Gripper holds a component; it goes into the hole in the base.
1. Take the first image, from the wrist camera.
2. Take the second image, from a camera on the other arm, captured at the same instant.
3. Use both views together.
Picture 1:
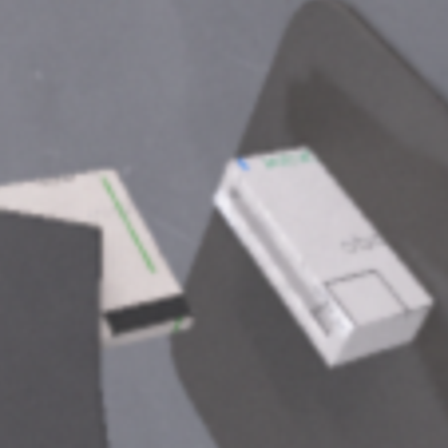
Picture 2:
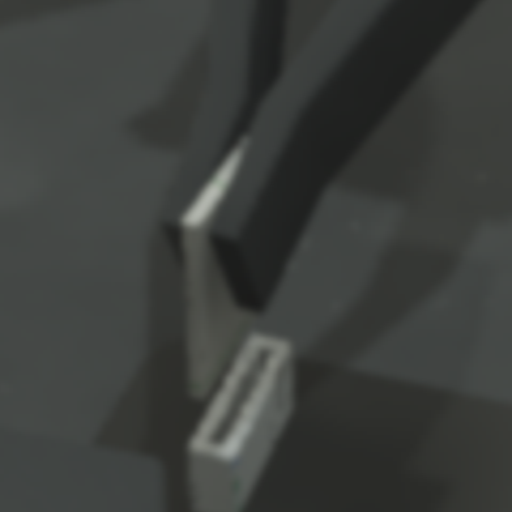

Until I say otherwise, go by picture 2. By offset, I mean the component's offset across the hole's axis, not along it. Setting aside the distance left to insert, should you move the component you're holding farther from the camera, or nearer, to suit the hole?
Farther

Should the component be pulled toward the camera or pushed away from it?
pushed

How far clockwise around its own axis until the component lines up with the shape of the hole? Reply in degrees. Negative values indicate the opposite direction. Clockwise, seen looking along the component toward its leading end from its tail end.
-3

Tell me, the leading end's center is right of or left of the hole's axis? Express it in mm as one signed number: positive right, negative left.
-1.9

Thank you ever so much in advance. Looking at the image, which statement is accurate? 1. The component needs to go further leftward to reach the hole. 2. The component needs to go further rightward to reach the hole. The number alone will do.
2

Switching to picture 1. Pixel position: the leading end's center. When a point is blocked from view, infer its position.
(150, 243)

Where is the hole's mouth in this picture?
(275, 258)

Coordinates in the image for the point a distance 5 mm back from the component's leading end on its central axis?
(114, 251)

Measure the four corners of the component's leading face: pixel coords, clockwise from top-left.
(114, 169), (195, 315), (190, 326), (110, 180)

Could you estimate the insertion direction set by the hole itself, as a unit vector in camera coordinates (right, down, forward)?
[0.82, -0.06, 0.57]

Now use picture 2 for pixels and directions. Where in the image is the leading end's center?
(229, 348)

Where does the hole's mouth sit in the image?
(242, 393)

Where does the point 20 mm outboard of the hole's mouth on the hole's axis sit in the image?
(240, 294)

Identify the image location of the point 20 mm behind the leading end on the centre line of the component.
(226, 243)

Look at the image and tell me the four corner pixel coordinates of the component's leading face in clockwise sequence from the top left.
(253, 300), (265, 303), (203, 400), (190, 396)

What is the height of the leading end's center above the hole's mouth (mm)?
14.8

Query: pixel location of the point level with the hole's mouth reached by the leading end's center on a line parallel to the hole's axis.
(231, 421)

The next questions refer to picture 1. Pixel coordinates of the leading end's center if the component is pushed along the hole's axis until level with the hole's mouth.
(246, 223)
